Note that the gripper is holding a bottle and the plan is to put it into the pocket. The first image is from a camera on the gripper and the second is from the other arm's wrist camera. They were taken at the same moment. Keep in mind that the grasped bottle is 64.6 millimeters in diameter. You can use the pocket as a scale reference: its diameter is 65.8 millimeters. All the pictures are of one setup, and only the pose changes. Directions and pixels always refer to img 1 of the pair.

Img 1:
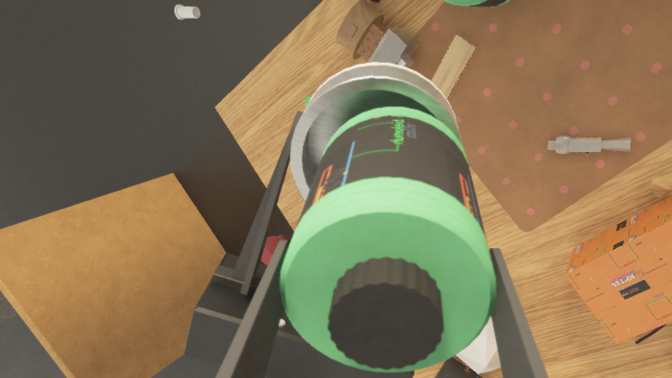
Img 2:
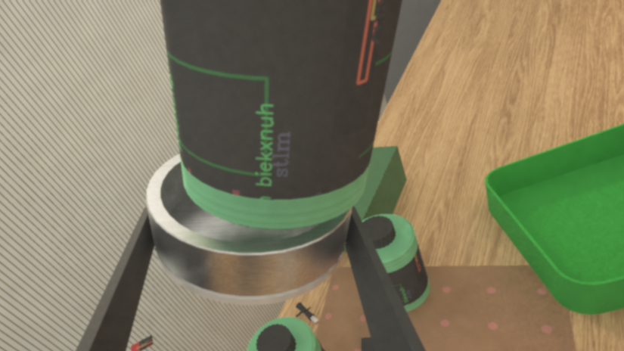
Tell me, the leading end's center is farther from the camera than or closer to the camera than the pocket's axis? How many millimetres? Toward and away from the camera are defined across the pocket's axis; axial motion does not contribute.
farther, 3.8 mm
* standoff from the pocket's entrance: 4.2 mm

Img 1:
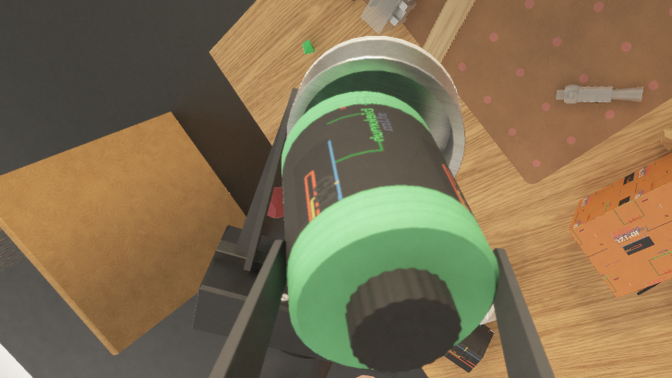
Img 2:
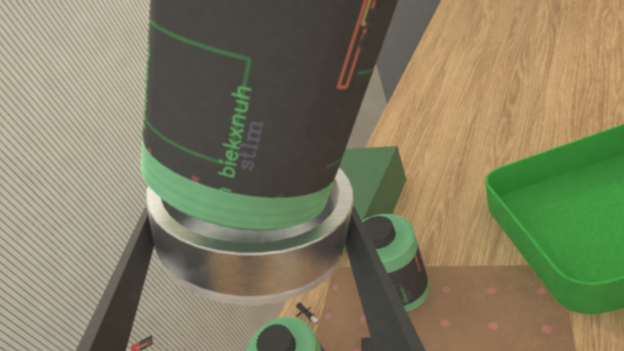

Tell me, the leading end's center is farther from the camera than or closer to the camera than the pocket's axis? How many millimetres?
farther, 5.1 mm
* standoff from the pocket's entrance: 6.4 mm

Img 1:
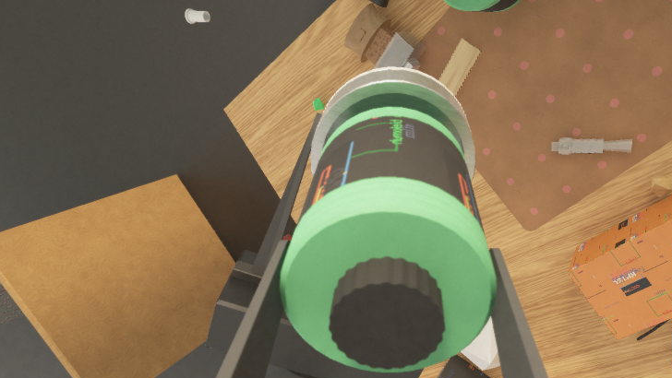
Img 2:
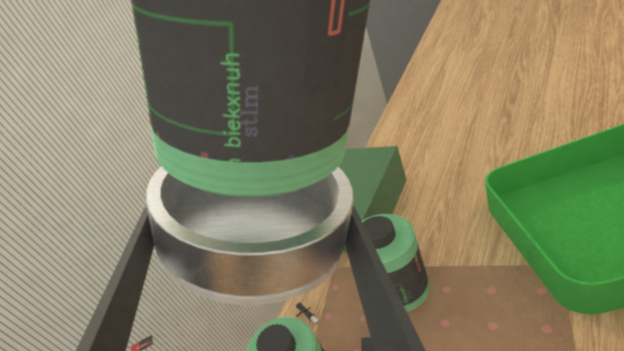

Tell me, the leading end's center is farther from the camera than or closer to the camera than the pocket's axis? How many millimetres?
0.0 mm
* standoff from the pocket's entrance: 15.4 mm

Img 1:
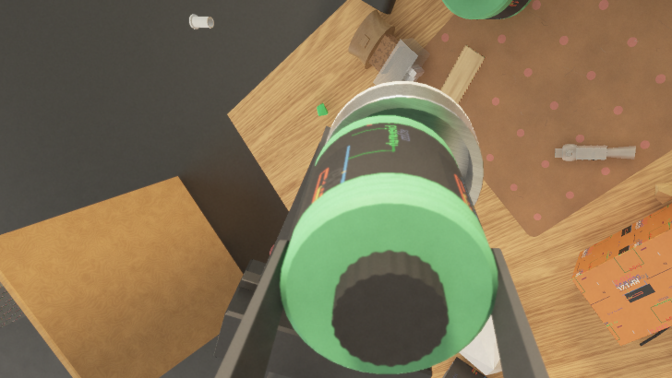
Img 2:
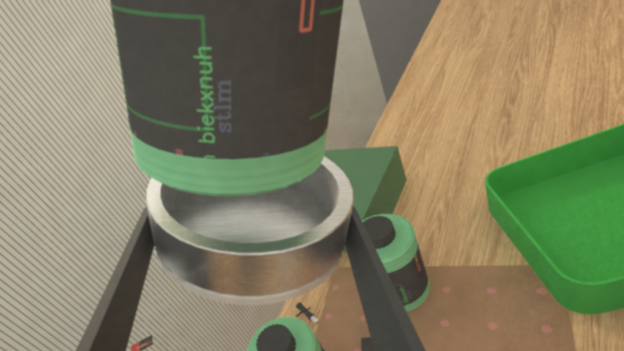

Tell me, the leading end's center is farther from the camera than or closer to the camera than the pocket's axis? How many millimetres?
closer, 1.6 mm
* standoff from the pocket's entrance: 13.9 mm

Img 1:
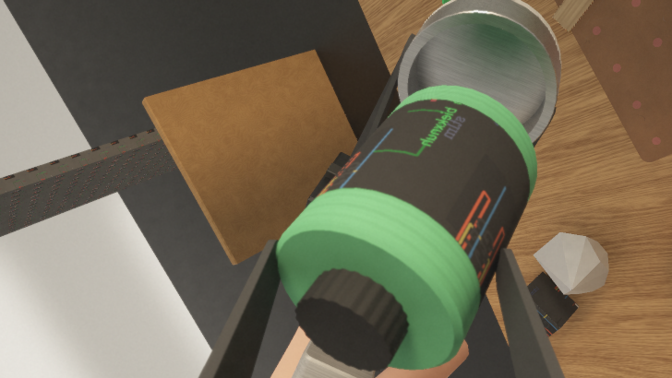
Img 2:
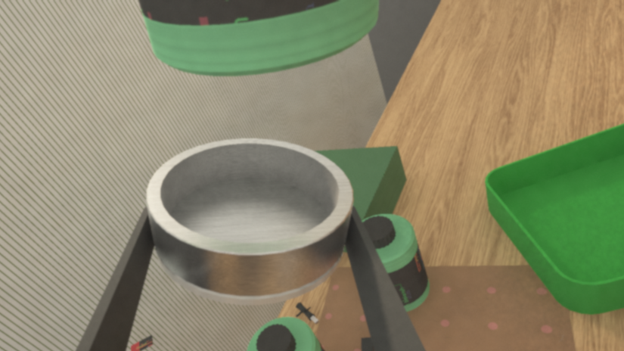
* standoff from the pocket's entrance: 52.3 mm

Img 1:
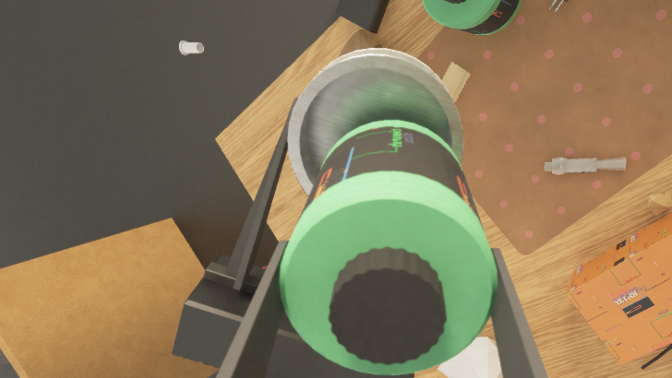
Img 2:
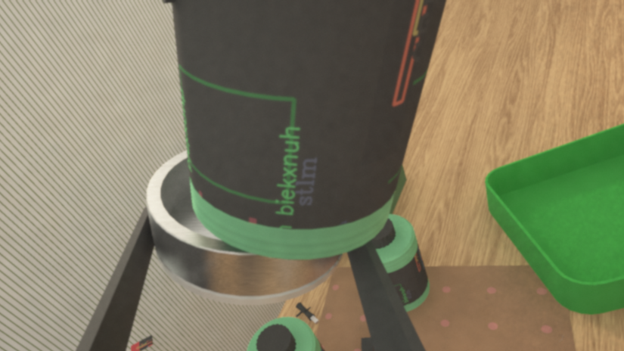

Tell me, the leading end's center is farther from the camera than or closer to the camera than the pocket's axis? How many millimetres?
farther, 17.8 mm
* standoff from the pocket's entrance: 4.3 mm
